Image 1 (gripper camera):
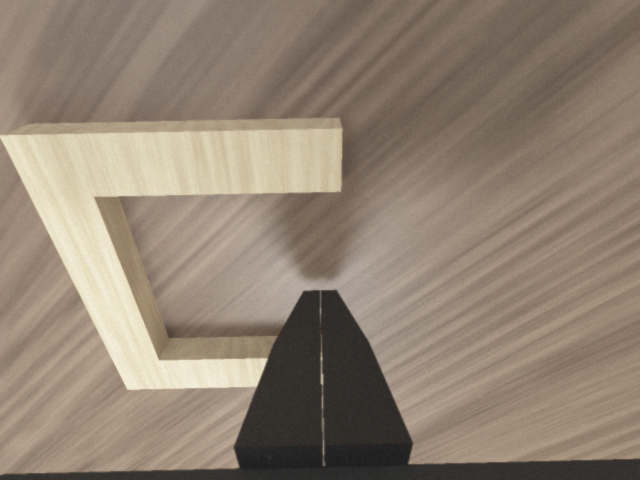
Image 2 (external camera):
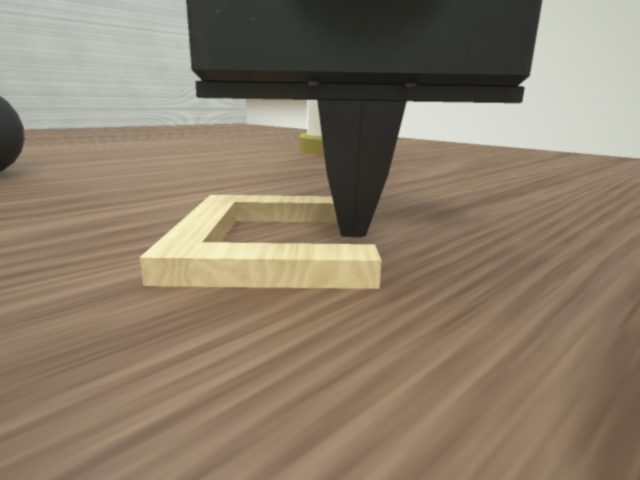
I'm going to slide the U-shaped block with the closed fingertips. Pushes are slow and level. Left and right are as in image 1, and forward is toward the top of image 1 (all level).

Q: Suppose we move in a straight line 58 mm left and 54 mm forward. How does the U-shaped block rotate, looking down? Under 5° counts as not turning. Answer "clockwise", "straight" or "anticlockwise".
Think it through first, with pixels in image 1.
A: The push goes from (320, 295) to (77, 123).
In image 1, it goes mostly left.
The center of mass is at (184, 280).
The push's line passes above the center of mass.
Pushing left, above the center of mass, turns it counterclockwise.
Answer: anticlockwise

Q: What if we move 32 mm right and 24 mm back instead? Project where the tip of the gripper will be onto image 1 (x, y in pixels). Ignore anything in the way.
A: (409, 345)

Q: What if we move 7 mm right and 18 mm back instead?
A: (340, 333)

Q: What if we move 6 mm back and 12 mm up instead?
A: (320, 338)

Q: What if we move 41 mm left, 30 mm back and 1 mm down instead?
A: (209, 356)

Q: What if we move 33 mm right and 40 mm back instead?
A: (407, 372)
